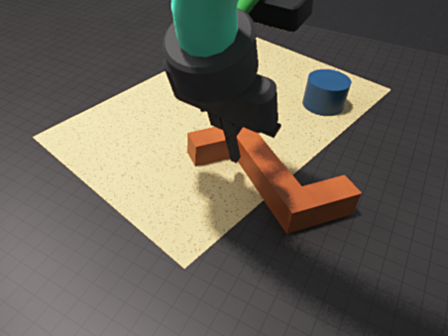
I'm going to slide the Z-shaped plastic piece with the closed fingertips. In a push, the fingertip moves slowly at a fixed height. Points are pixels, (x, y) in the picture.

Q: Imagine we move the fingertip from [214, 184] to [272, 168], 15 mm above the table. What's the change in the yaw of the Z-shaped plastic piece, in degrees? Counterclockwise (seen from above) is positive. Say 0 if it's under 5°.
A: 0

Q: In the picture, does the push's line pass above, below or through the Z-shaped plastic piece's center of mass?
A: Through it

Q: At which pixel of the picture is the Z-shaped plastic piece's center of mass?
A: [265, 170]

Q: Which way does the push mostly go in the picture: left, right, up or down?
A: right
